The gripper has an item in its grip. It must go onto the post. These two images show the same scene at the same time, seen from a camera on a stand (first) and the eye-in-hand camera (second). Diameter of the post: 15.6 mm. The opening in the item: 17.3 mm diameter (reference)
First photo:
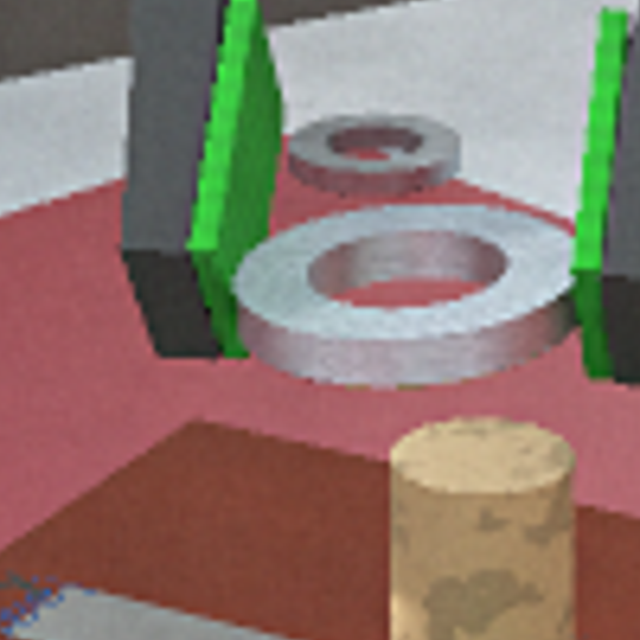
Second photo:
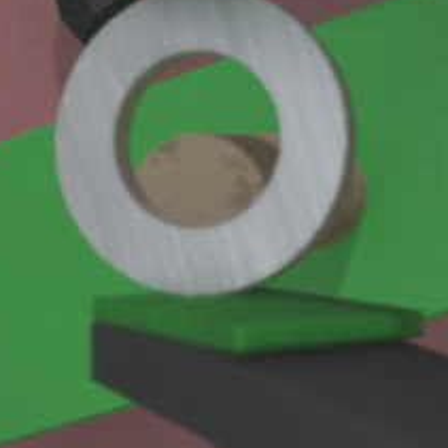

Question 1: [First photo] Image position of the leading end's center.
(410, 316)

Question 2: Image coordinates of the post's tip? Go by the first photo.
(482, 455)

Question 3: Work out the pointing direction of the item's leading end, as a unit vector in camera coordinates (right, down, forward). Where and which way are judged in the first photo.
[0.10, 0.92, 0.39]

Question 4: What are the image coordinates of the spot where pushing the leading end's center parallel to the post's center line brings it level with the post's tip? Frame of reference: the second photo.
(240, 142)

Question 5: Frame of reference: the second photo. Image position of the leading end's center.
(210, 142)

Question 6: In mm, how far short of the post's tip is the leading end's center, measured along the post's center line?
10 mm

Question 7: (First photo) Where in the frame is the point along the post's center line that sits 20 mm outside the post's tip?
(483, 236)

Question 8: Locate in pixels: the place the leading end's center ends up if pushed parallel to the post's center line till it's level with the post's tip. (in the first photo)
(410, 427)

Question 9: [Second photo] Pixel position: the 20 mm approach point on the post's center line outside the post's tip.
(130, 215)

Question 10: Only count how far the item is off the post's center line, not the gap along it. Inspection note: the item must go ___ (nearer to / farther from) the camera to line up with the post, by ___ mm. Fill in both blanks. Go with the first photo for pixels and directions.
Nearer to, 6 mm

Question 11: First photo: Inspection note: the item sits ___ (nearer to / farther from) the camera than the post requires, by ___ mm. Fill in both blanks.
Farther from, 6 mm

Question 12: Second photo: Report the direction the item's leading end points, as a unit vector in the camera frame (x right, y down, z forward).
[0.36, 0.06, 0.93]

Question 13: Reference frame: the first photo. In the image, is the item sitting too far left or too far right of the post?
Left

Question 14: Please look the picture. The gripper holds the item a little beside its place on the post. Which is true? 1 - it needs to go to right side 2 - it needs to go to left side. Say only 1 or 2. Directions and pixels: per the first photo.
1

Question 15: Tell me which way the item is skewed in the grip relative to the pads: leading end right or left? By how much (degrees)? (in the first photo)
Hard to tell from this view: probably between 2 degrees left and 27 degrees right. I'd look again from closer, or from another side.

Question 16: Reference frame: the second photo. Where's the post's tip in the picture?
(197, 207)
